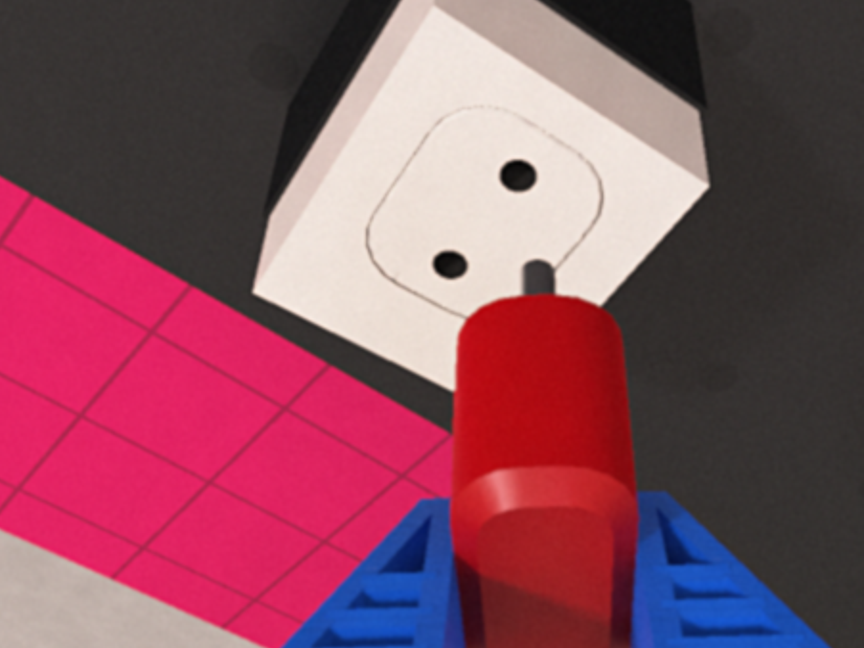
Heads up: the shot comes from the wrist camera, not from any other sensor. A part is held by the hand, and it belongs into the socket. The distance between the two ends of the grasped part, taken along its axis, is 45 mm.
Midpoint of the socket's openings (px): (483, 222)
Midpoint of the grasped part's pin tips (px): (539, 333)
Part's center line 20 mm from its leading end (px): (542, 446)
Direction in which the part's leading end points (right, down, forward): [-0.04, -0.78, 0.63]
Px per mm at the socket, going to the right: 6.7
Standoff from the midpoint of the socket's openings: 35.7 mm
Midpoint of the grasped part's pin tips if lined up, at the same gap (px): (474, 385)
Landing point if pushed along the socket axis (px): (539, 169)
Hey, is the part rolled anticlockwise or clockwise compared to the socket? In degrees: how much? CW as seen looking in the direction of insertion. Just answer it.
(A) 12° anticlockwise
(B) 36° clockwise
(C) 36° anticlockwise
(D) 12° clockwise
C
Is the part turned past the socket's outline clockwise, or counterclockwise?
counterclockwise
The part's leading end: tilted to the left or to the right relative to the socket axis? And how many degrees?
Left, 1°
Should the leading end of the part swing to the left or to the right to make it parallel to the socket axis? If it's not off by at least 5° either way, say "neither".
neither
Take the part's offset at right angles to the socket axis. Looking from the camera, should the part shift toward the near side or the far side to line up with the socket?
Far side
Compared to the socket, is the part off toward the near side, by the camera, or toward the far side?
Toward the near side, 9.3 mm.
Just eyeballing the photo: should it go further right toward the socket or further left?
It should go further left.
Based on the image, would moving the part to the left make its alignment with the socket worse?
No
